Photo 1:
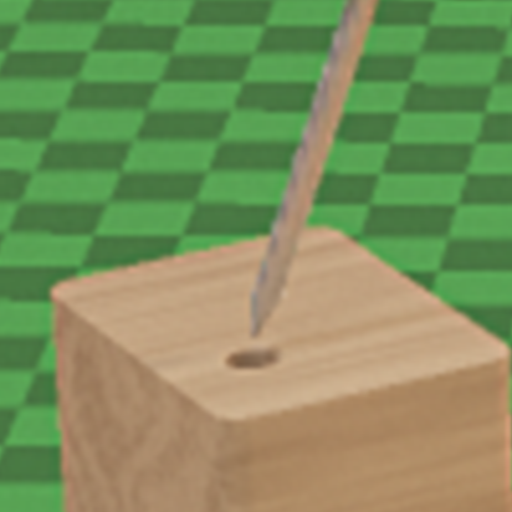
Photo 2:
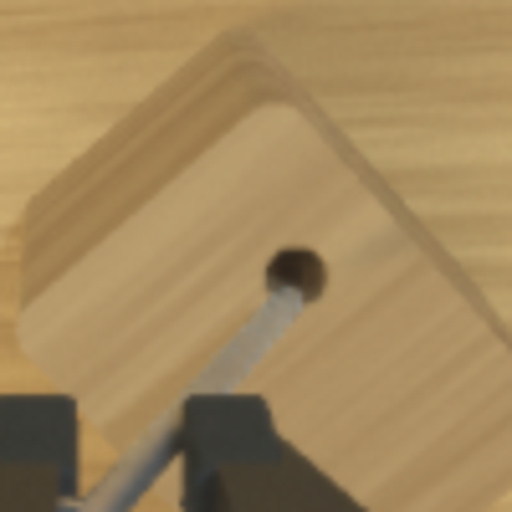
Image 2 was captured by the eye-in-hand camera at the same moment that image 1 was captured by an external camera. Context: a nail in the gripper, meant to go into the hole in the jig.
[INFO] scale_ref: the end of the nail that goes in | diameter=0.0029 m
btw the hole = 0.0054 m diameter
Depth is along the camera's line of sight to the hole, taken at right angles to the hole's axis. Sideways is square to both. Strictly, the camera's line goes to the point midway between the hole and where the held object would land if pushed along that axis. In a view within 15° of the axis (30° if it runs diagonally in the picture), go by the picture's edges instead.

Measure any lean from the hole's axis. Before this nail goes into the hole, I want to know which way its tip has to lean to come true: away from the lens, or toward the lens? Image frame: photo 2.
Toward the lens
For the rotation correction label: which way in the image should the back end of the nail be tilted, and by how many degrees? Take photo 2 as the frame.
Right, 18°
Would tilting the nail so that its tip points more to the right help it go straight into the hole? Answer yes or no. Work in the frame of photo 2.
no
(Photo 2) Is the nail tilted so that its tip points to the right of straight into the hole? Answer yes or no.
yes
